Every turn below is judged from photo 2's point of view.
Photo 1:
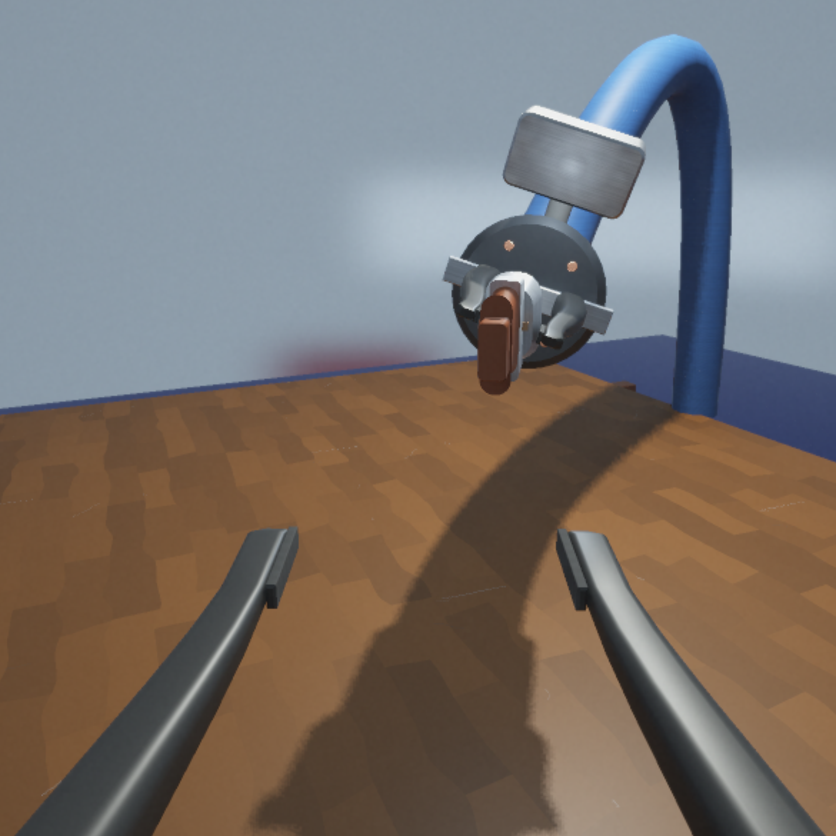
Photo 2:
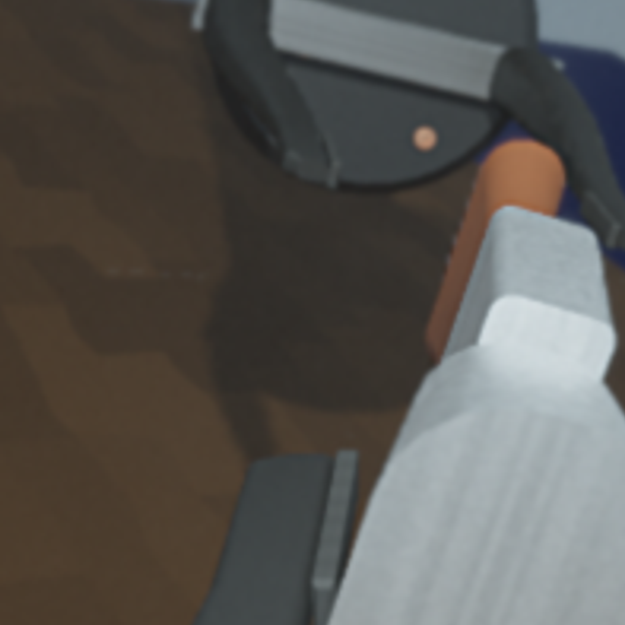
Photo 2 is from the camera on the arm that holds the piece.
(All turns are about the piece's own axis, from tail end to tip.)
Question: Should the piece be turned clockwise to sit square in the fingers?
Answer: No
